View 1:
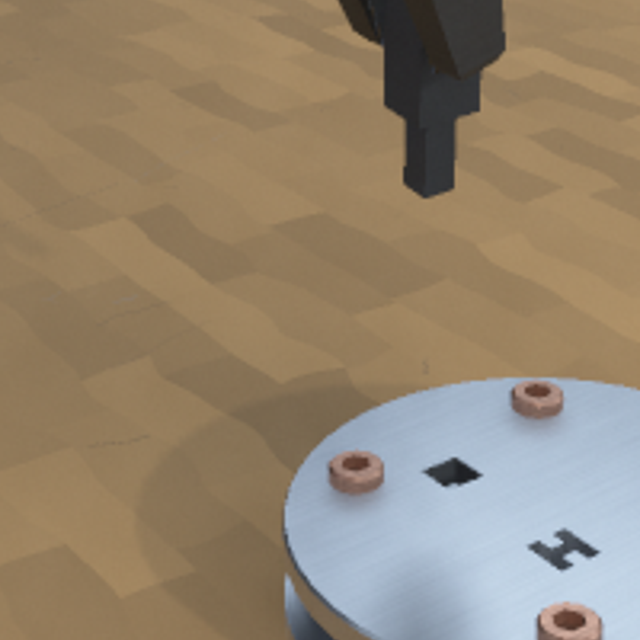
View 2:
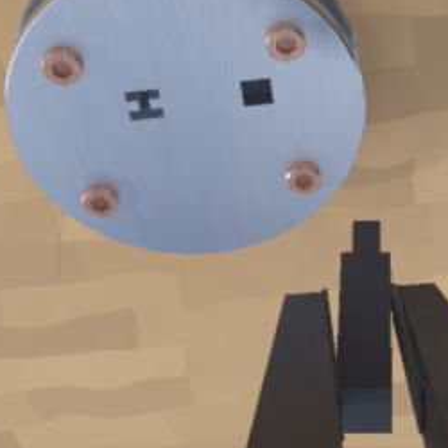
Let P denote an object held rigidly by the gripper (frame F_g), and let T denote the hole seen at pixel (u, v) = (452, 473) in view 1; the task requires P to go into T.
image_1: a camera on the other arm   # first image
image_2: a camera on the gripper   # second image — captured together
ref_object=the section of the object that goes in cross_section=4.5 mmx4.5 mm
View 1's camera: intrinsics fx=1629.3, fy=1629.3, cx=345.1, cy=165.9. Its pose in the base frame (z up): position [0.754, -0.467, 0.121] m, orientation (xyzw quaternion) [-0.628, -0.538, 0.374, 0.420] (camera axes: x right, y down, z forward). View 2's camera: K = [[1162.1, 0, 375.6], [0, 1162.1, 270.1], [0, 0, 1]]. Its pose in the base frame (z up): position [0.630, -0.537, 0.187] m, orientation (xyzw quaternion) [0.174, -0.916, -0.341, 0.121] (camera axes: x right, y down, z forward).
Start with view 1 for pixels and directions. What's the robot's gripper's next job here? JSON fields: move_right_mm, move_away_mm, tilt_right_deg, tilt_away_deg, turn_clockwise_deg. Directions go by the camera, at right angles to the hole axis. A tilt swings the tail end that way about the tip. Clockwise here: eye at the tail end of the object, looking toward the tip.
{"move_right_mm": 3.1, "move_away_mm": -17.7, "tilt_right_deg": -2, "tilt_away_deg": 6, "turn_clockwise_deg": -3}
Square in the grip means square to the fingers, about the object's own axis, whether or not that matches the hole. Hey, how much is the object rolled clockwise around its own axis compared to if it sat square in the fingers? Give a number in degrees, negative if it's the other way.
0
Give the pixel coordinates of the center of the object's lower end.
(428, 187)
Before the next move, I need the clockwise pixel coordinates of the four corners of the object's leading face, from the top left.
(403, 185), (432, 175), (453, 190), (424, 199)
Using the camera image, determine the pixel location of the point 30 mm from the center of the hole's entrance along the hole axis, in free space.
(454, 246)
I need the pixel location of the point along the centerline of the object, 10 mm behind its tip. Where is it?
(430, 115)
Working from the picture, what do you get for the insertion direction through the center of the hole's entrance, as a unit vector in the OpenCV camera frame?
[0.02, 0.93, 0.37]
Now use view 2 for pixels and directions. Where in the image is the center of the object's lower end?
(367, 230)
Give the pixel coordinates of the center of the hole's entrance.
(257, 92)
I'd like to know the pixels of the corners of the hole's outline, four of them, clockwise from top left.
(240, 81), (269, 78), (273, 103), (244, 106)
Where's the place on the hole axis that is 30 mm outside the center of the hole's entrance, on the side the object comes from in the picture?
(262, 199)
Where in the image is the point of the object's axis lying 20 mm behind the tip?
(365, 314)
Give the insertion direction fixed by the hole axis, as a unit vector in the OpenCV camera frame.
[-0.10, -0.67, 0.74]
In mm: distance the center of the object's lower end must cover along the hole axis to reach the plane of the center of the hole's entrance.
30.0 mm
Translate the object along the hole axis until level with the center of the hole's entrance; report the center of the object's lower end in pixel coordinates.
(350, 123)
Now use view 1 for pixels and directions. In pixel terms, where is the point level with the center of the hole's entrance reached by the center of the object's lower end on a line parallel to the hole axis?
(428, 399)
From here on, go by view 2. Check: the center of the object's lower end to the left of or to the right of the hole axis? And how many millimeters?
15.9 mm right
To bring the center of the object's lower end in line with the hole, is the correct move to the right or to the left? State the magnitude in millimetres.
15.9 mm left
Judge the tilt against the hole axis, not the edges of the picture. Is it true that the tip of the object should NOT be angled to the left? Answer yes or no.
no
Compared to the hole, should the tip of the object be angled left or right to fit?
Left.
